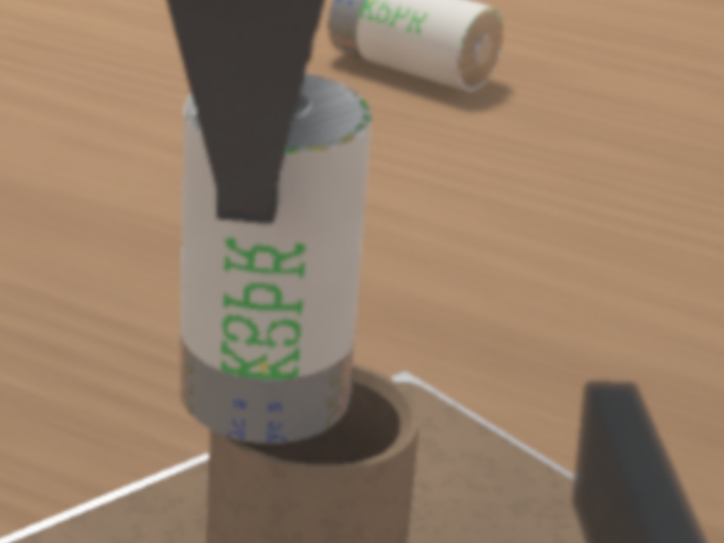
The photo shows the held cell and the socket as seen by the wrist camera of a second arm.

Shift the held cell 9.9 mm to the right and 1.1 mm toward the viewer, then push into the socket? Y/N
No. Tilt the held cell's rear end 4 degrees away from the viewer, pivoting on its tip. Then make that move, and guide it straight in.

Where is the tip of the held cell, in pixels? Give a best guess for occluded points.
[264, 392]

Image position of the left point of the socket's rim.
[228, 404]

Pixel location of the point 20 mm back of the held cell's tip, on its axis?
[268, 304]

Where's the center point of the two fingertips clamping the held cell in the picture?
[262, 161]

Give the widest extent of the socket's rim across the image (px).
173

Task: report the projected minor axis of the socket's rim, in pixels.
93

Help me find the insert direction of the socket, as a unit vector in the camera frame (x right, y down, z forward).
[-0.03, 0.90, 0.43]

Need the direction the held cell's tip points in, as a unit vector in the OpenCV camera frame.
[-0.03, 0.87, 0.49]

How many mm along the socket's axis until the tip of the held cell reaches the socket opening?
2.6 mm

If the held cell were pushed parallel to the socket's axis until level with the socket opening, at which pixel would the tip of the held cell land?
[263, 403]
